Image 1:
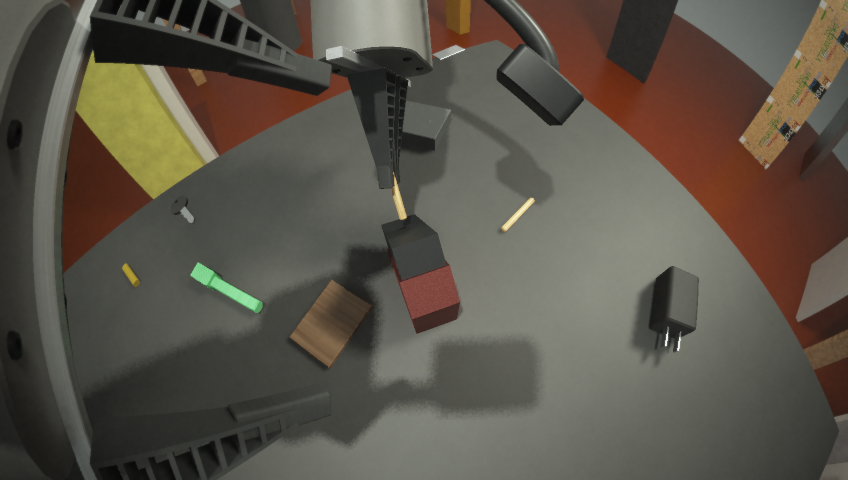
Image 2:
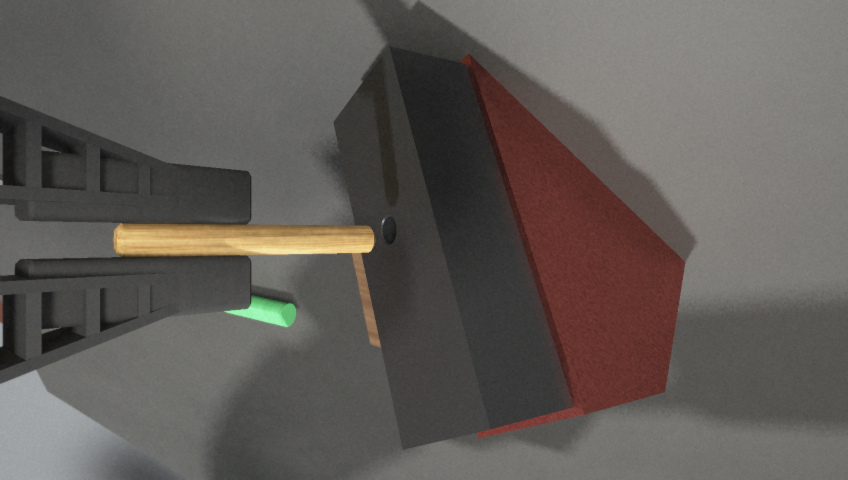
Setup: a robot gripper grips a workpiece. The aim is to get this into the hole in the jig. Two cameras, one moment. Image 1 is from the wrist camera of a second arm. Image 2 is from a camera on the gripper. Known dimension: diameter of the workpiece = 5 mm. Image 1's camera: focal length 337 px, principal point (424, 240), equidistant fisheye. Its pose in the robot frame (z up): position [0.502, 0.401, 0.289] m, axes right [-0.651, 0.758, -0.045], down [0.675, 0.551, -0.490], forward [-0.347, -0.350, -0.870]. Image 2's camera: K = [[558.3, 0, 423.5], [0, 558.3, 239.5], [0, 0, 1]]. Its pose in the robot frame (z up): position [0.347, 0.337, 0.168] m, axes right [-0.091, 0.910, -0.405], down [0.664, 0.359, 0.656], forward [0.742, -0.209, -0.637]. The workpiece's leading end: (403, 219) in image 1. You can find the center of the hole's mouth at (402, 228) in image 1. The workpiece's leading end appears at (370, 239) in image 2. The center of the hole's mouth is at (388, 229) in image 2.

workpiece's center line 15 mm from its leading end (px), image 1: (397, 197)
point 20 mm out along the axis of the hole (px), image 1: (393, 199)
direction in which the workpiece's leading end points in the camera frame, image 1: [0.27, 0.92, 0.27]
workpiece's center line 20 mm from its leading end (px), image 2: (266, 239)
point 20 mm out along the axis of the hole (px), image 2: (292, 229)
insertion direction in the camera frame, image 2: [0.82, 0.00, 0.58]
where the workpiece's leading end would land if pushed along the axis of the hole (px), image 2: (397, 239)
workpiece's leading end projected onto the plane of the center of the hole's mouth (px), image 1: (406, 227)
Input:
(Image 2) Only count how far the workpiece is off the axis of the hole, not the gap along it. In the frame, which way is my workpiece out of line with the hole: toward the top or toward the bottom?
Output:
bottom
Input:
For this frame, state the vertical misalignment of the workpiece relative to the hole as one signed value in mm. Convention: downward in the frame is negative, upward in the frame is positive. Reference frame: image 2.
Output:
-1.8 mm
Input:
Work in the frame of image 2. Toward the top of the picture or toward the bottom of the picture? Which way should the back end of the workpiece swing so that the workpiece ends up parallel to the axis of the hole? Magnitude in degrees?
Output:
0.1 degrees up
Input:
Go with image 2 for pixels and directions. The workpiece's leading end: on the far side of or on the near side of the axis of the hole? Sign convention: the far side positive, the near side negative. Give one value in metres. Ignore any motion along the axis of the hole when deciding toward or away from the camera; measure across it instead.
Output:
-0.0034
